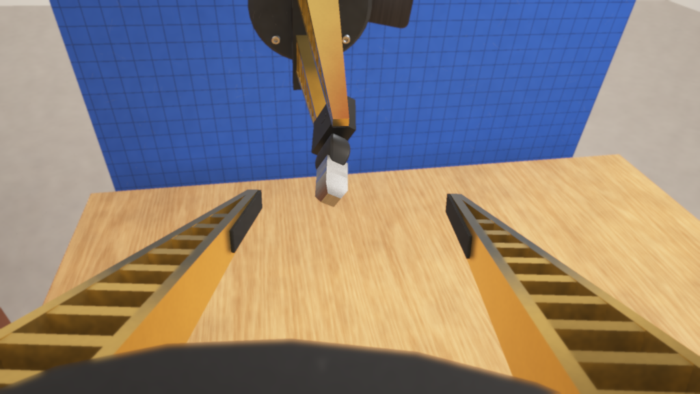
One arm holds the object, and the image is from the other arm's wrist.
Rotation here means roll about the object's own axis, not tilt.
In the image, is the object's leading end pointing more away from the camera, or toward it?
toward

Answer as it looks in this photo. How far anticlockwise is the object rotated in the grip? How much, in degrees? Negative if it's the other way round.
-25.7

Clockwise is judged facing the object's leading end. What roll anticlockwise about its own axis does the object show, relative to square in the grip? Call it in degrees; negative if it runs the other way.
-25.7

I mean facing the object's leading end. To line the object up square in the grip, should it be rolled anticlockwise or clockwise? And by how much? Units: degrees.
anticlockwise, 25.7 deg
